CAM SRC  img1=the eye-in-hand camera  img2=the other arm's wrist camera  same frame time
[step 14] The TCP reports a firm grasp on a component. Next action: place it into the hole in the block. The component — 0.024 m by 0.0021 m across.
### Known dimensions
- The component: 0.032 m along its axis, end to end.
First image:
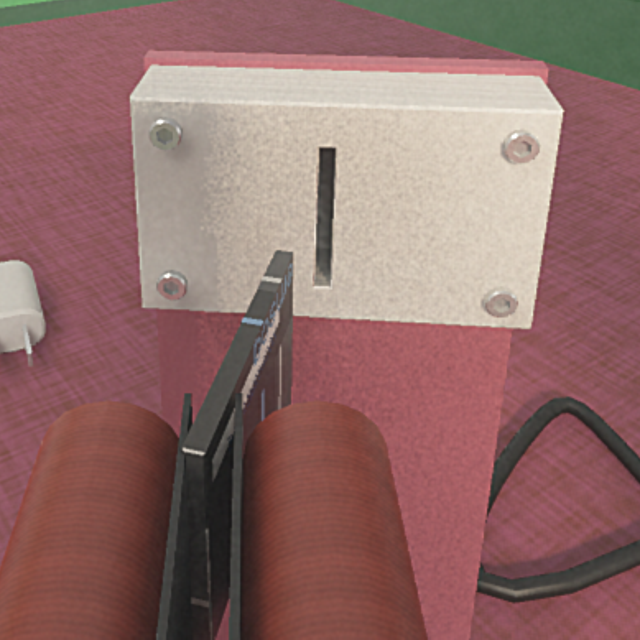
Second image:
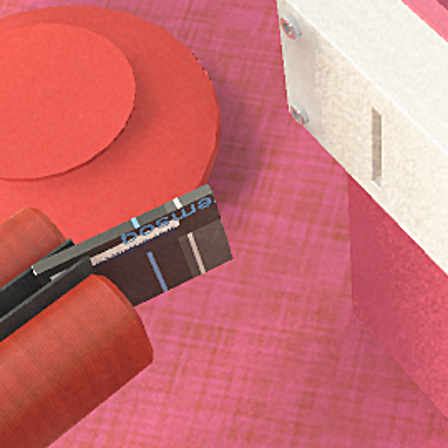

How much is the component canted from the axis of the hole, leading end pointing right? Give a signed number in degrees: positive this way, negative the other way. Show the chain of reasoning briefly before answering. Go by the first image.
Leading end at (284, 334)
30 mm back along its center line: (205, 535)
If it were straight, that would be at (263, 536)
The difference has a component of 59.4 px left
At about 11.18 px/mm, that's 59.4 / 11.18 = 5.3 mm
Its rear end leans asin(5.3 / 30) = 10° that way, so its leading end points right
So: 10
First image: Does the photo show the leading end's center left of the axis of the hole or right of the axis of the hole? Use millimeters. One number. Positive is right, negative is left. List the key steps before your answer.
Leading end at (284, 334), hole at (324, 220)
Gap along the axis ≈ 32.5 mm
Pushed straight in, it lands at (296, 211)
Its miss has a component of 28.7 px left
Scale that way ≈ 6.39 px/mm
Offset = 28.7 / 6.39 = 4.5 mm
So: -4.5
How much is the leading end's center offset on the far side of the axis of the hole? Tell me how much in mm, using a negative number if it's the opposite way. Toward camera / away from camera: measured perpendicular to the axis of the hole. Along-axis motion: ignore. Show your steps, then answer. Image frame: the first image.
The first image: leading end at (284, 334), hole at (324, 220)
The second image: leading end at (221, 223), hole at (376, 150)
Let g be the gap along the axis, d the offset away from the first image's camera, and s the offset to the right in the first image
s ≈ -4.5 mm
In the first image it looks 14.0 mm out along the axis: 0.47 g + 0.88 d + 0.03 s = 14.0
In the second image it looks 30.6 mm out along the axis: 0.93 g + 0.33 d - 0.17 s = 30.6
Solving: g = 32.5 mm, d = -1.3 mm
So: -1.3
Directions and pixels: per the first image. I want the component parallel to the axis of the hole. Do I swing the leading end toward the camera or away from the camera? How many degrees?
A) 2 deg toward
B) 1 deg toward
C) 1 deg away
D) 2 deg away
D
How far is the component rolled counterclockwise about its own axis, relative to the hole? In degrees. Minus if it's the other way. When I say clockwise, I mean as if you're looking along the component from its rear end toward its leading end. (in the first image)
0
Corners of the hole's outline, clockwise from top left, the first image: (318, 147), (336, 148), (330, 287), (314, 286)
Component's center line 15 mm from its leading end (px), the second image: (144, 259)
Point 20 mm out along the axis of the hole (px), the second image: (292, 206)
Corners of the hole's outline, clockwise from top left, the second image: (371, 106), (380, 115), (380, 190), (371, 181)
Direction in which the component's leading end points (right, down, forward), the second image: [0.87, -0.43, 0.24]
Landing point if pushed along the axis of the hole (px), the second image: (361, 131)
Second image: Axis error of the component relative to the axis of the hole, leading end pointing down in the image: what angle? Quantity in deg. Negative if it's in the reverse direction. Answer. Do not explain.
8
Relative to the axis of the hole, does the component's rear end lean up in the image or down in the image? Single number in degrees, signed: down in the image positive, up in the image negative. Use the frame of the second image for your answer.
-8
